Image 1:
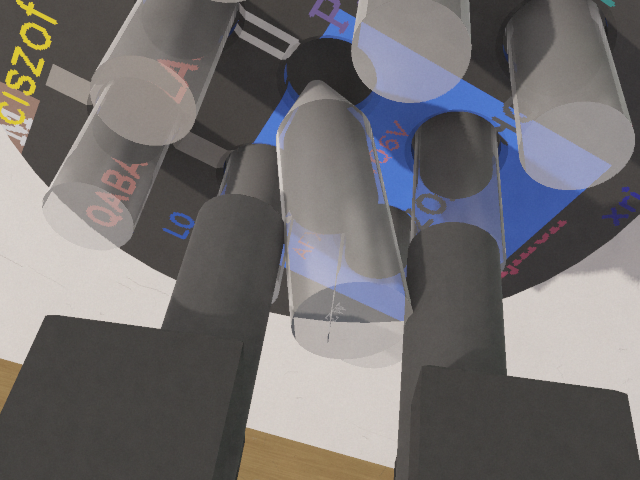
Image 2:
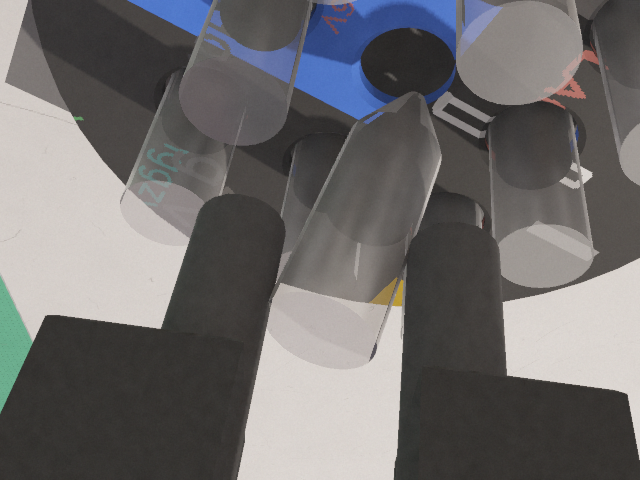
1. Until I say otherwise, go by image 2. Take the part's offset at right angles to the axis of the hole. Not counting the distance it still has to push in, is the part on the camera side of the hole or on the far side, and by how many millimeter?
On the far side, 2 mm.
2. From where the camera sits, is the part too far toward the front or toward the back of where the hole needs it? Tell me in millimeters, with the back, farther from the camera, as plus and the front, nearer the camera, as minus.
+2 mm
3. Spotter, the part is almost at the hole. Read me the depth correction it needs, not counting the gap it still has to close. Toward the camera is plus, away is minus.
+2 mm
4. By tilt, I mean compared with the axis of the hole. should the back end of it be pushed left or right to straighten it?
right
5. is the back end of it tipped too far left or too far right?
left
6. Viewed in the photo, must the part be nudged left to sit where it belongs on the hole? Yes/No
Yes
